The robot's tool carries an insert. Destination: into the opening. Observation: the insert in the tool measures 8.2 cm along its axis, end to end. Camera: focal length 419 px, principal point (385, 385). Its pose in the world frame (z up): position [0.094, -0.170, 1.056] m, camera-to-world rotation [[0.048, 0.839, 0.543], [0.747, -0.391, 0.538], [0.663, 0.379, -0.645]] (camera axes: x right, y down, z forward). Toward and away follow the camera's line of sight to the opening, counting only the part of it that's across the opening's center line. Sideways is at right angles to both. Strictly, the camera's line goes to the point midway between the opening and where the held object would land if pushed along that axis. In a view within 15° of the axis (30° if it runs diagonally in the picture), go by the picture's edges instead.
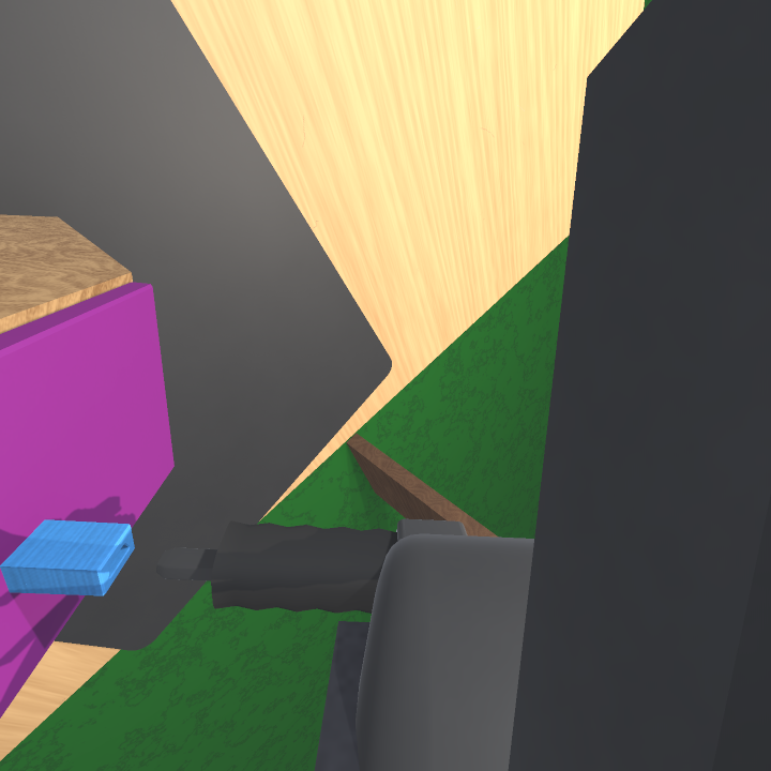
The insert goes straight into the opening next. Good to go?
Yes. It's lined up and straight, so guide it straight in.
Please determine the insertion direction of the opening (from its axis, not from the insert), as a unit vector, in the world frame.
[-0.16, -0.76, -0.63]
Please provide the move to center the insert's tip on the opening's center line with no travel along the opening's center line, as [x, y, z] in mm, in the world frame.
[0.0, 0.0, 0.0]
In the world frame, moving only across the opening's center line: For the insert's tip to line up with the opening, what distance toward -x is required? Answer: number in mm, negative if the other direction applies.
0
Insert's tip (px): (161, 560)
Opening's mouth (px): (119, 558)
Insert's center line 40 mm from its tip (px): (375, 569)
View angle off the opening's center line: 66 degrees
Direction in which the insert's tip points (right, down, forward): [-0.99, -0.08, -0.08]
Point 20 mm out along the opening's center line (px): (230, 563)
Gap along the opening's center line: 7 mm
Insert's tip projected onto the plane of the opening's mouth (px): (119, 558)
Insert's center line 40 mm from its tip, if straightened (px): (375, 569)
